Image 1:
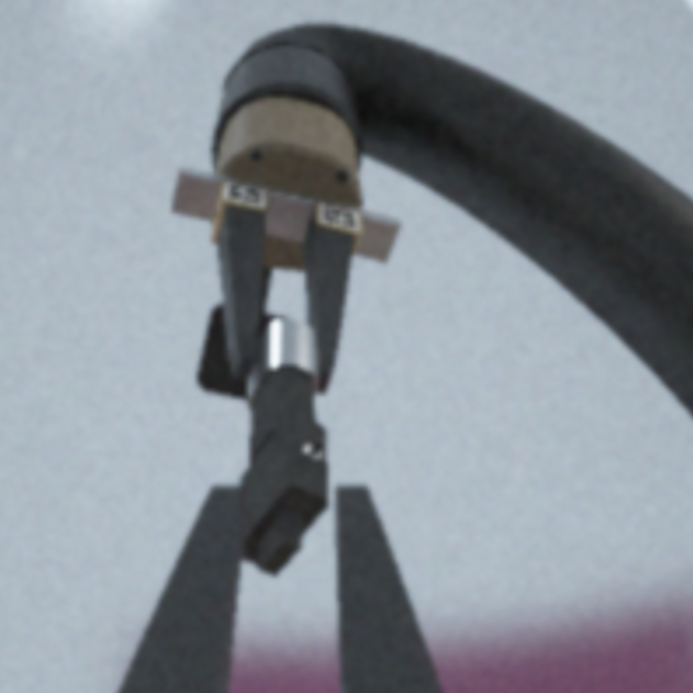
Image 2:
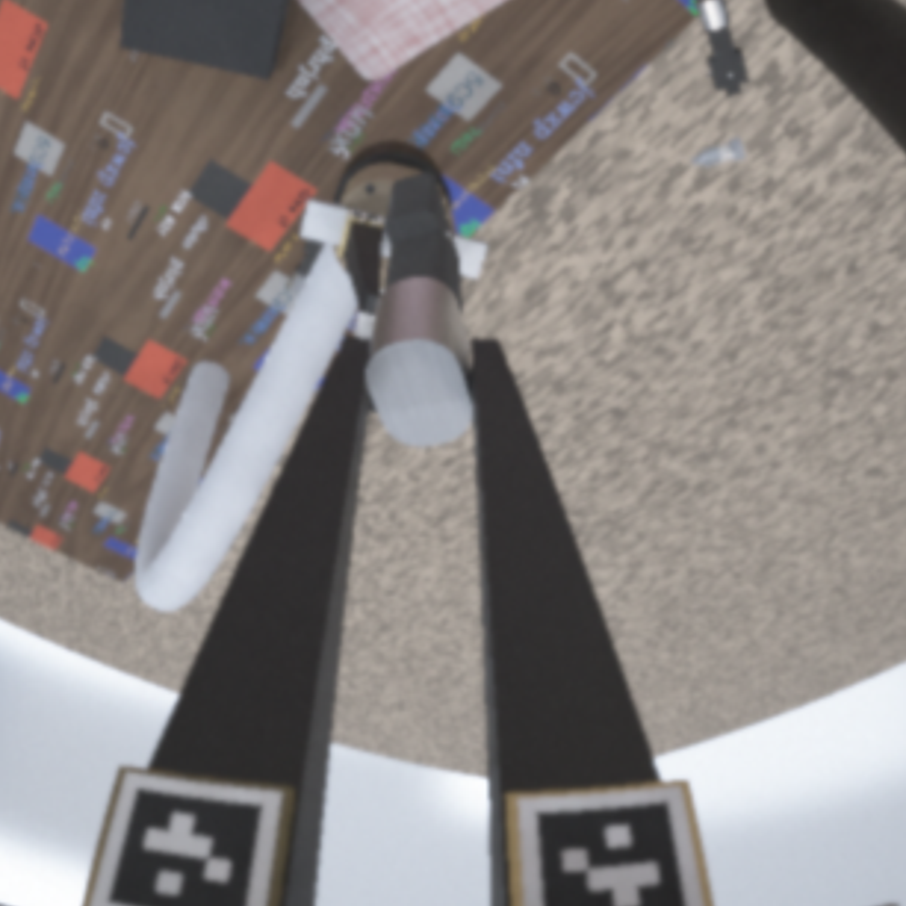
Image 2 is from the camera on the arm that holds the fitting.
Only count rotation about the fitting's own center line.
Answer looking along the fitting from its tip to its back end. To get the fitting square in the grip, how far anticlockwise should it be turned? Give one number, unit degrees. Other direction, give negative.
16
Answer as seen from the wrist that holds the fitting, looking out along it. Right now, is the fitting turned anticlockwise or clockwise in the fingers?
Anticlockwise
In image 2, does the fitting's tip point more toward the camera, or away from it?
Away
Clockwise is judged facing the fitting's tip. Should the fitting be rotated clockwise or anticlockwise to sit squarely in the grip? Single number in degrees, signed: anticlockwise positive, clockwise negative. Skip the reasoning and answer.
16
